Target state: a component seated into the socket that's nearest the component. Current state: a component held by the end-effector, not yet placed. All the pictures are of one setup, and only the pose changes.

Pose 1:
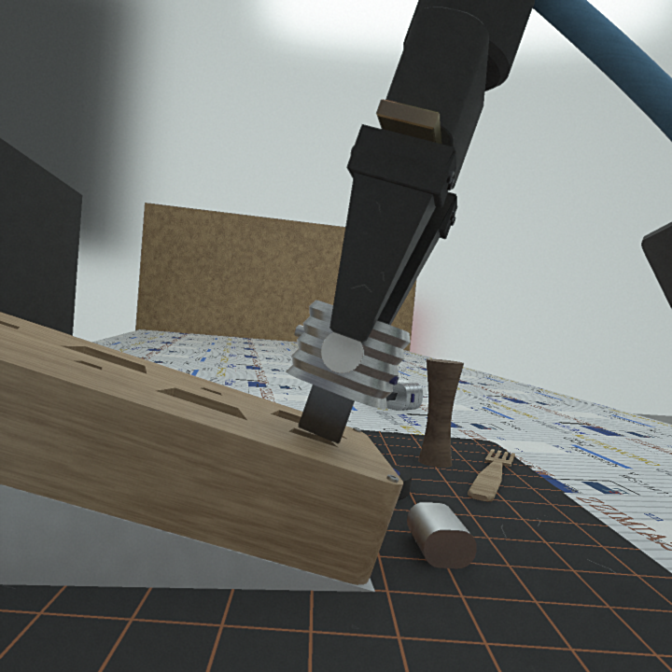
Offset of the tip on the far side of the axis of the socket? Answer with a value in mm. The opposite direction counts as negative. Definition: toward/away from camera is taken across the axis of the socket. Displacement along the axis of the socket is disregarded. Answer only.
-2.6

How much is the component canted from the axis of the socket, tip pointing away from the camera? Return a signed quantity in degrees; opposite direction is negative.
0.6

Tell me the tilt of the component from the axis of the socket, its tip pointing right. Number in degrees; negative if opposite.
-0.1

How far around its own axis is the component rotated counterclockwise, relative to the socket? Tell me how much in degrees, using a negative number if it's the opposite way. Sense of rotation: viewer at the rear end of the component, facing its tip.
-21.9

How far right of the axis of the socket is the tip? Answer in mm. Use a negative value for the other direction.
3.0

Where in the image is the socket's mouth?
[312, 436]

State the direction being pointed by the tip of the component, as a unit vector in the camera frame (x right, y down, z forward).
[-0.34, 0.94, 0.02]

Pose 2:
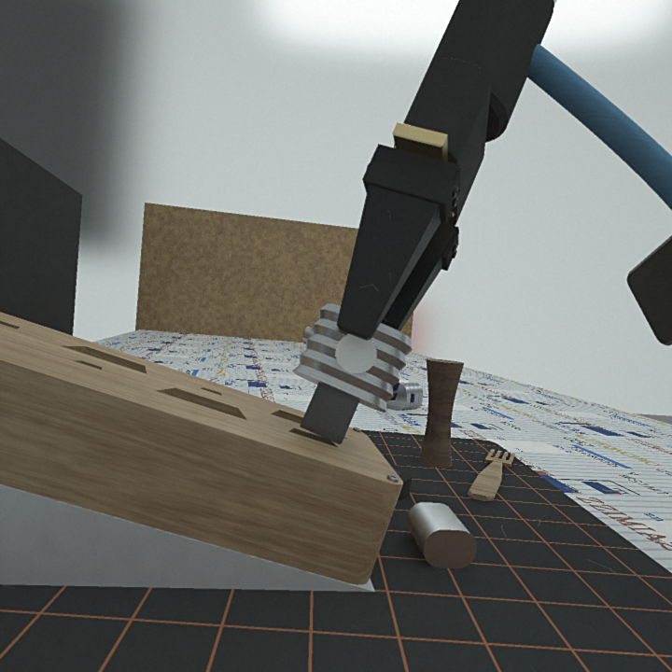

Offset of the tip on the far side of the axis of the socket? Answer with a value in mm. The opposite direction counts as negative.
0.7

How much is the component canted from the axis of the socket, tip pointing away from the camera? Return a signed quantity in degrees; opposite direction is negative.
-10.0

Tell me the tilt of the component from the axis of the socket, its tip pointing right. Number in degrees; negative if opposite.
-3.9

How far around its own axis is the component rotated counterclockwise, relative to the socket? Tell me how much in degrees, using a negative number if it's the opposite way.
-9.7

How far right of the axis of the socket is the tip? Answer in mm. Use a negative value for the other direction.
2.9

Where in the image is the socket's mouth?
[312, 436]

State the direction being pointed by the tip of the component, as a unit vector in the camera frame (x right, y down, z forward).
[-0.40, 0.90, -0.16]

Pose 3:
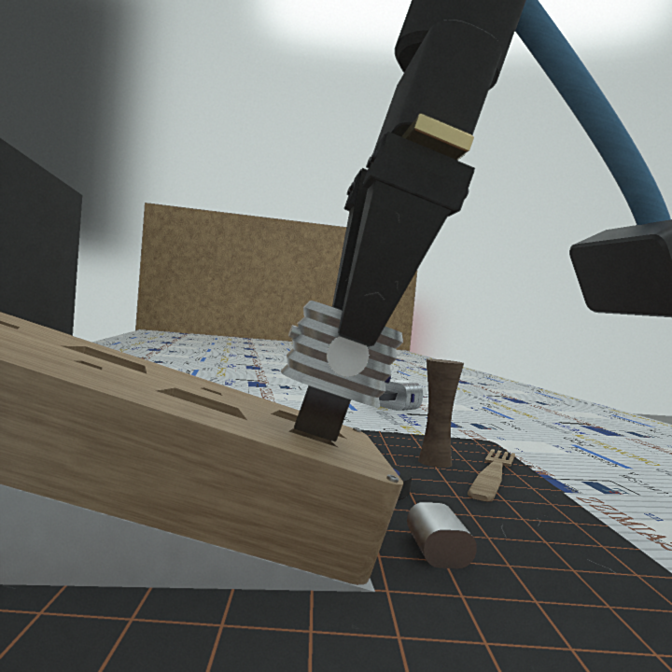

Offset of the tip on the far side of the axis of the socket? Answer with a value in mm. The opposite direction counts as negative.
0.0

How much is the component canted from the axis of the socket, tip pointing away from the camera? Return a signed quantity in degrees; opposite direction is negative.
0.0

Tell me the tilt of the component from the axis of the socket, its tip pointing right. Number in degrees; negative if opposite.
0.0

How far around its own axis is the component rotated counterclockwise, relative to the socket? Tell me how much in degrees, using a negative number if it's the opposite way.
0.0

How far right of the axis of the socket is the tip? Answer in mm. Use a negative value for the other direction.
0.0

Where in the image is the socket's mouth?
[312, 436]

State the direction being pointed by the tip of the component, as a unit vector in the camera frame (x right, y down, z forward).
[-0.33, 0.94, 0.01]

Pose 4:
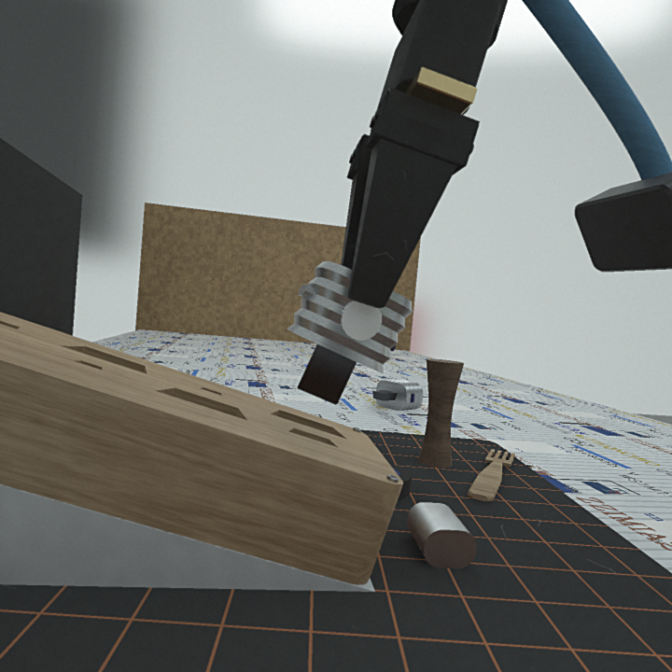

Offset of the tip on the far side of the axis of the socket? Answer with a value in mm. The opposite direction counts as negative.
-0.7

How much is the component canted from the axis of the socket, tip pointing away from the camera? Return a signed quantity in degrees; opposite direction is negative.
-1.3

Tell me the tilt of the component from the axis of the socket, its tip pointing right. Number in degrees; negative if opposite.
-5.3

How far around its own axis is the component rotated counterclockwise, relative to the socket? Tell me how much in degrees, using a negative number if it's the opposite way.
8.4

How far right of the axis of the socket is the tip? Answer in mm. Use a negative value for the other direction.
-5.2

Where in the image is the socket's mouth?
[312, 436]

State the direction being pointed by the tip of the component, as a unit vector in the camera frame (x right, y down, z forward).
[-0.42, 0.91, -0.01]
